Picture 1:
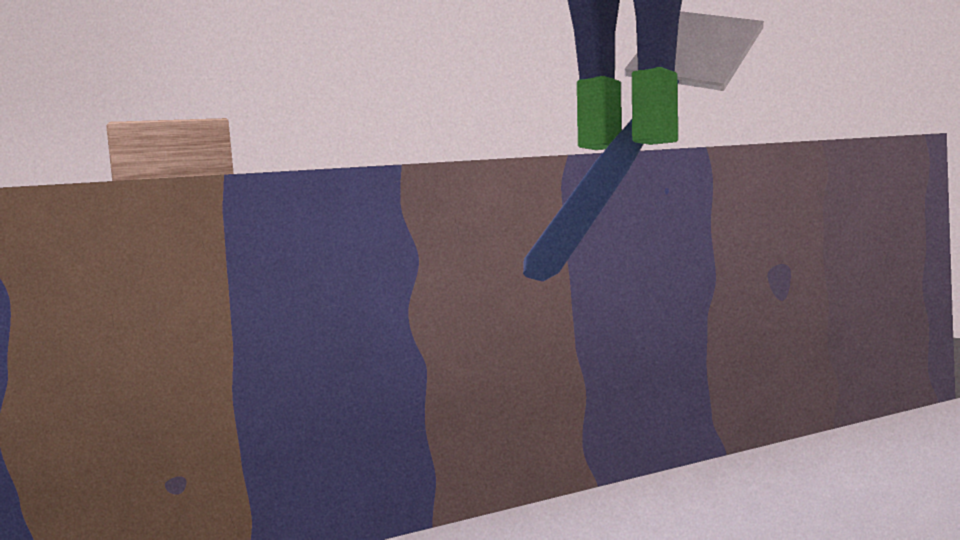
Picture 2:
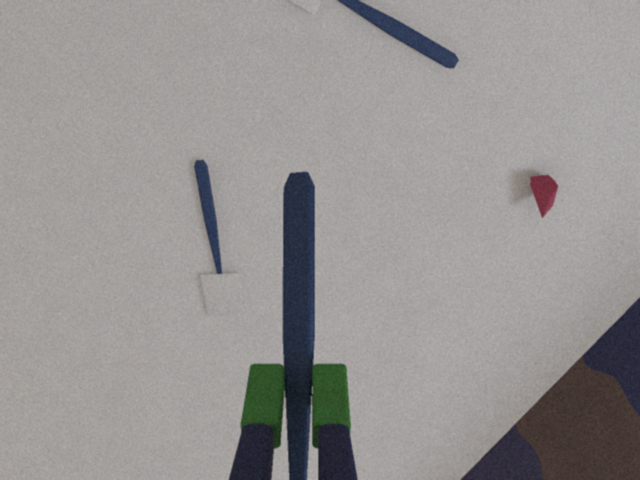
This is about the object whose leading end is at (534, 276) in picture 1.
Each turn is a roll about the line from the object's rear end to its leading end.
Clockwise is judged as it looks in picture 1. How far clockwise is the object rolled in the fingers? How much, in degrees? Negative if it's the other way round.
18
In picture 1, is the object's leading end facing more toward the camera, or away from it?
toward
